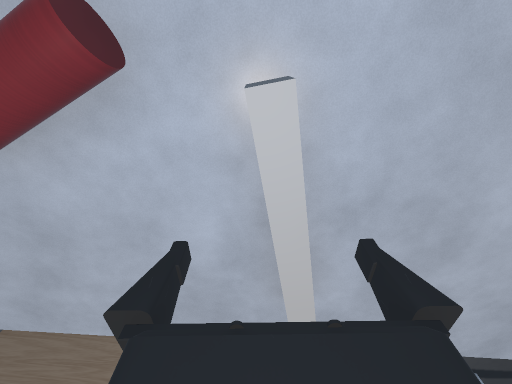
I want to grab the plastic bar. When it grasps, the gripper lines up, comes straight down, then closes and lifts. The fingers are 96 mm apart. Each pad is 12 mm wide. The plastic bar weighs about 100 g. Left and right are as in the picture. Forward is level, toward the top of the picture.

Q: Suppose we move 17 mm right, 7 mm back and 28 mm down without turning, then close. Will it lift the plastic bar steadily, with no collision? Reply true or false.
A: true

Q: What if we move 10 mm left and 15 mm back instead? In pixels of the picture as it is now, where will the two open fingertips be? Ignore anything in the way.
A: [176, 268] and [334, 266]

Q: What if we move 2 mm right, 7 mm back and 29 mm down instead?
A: [204, 228] and [341, 226]

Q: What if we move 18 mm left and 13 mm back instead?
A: [163, 267] and [321, 264]

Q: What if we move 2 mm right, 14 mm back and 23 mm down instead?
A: [204, 241] and [342, 239]

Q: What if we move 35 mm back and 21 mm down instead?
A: [203, 265] and [334, 263]

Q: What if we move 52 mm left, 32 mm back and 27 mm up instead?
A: [89, 330] and [266, 327]

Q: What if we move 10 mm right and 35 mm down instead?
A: [216, 215] and [351, 213]
